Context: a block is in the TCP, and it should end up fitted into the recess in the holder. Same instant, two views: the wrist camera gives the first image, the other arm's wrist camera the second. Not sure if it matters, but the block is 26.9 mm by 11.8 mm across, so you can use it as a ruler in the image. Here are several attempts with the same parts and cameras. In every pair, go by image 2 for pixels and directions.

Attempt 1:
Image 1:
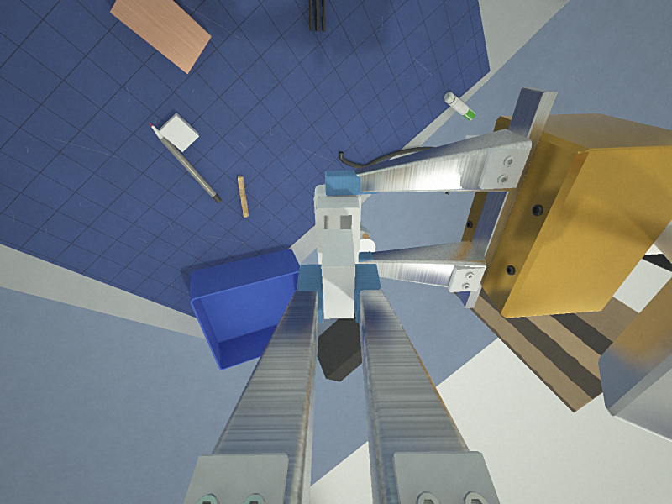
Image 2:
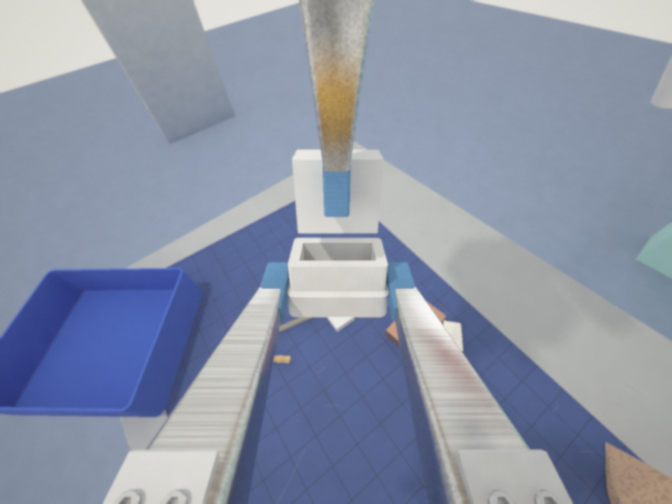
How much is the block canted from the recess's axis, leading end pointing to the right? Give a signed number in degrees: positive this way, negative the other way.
0

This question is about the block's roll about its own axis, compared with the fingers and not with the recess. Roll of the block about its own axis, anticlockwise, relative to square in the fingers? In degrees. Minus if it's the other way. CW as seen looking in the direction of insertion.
0
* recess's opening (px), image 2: [337, 251]

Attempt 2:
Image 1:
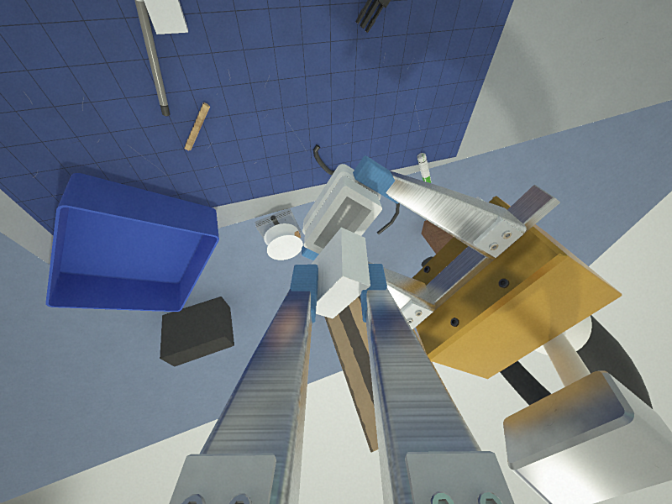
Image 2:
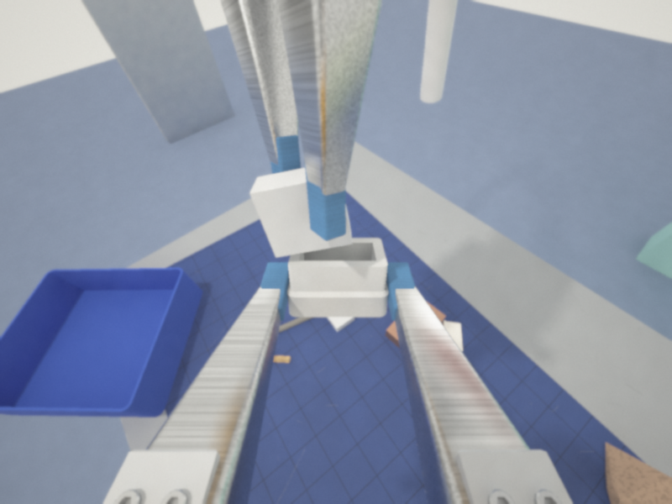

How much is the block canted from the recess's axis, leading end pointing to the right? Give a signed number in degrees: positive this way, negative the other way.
11

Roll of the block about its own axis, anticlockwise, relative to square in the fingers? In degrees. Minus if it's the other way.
-31
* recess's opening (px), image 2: [337, 251]

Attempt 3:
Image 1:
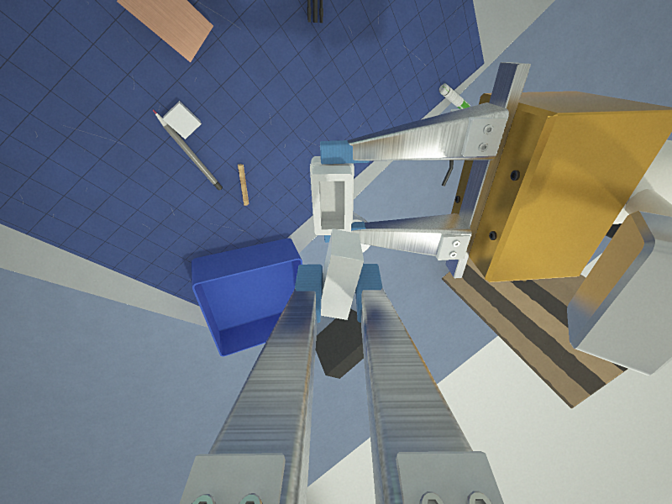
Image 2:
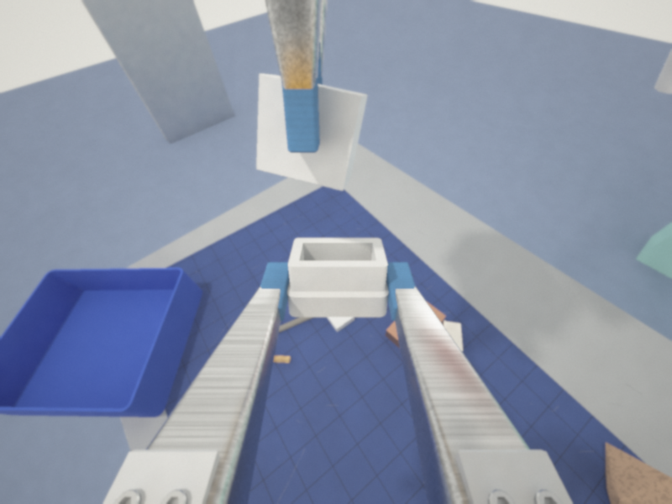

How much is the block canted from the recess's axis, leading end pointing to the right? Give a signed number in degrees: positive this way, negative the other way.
-10

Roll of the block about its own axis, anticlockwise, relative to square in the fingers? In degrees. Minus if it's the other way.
-13
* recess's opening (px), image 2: [337, 251]

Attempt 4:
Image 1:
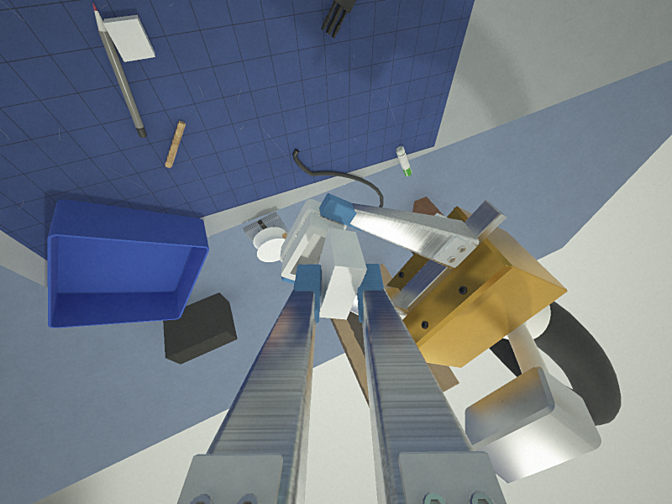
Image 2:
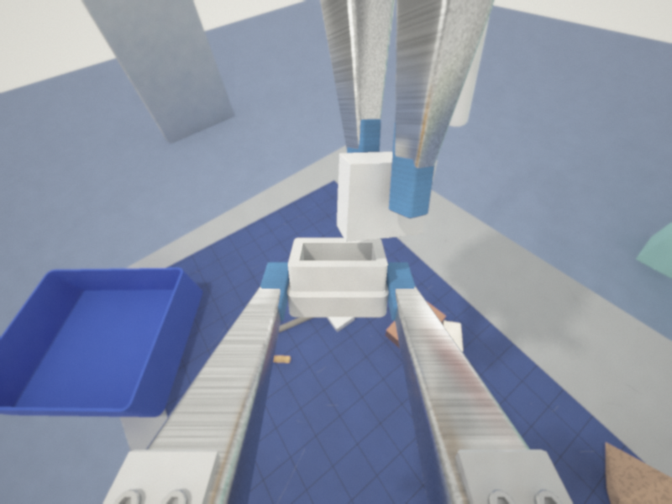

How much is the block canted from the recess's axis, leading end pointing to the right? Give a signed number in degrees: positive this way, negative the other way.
-2

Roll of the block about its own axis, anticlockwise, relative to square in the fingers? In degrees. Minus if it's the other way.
-15
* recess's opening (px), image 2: [337, 251]
